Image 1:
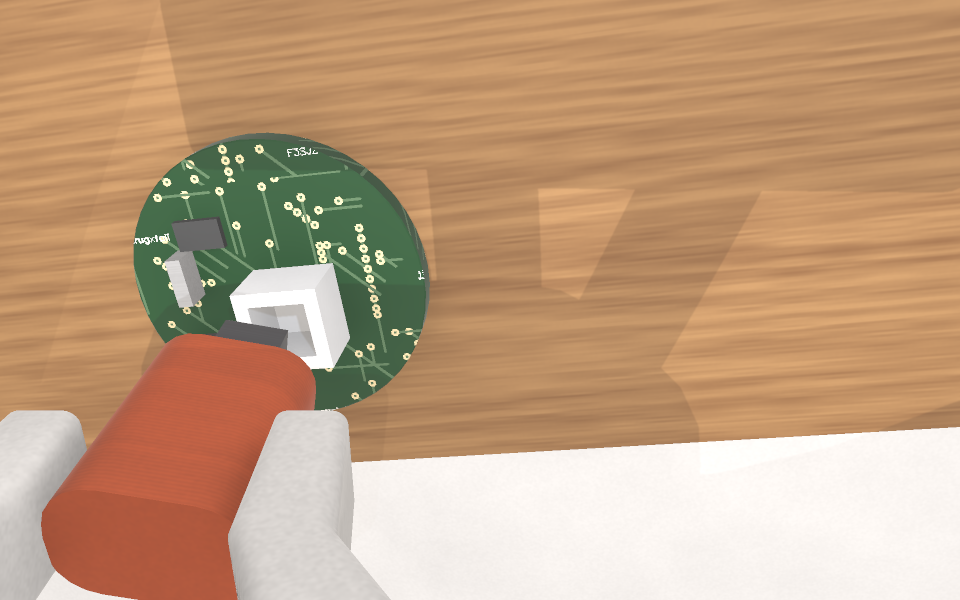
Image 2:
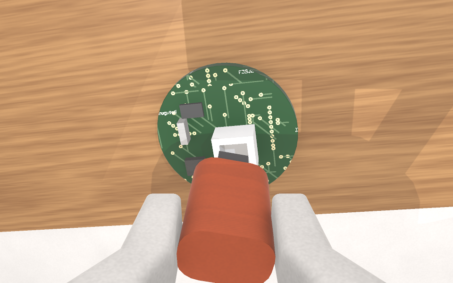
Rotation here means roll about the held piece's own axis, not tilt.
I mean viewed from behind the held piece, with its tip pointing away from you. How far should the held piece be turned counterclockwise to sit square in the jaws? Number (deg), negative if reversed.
9.8
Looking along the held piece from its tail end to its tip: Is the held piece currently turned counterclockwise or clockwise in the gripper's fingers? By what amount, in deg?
9.8° clockwise
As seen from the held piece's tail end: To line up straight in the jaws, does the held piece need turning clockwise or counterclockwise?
Counterclockwise
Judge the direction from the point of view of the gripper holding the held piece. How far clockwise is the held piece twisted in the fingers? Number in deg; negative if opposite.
9.8
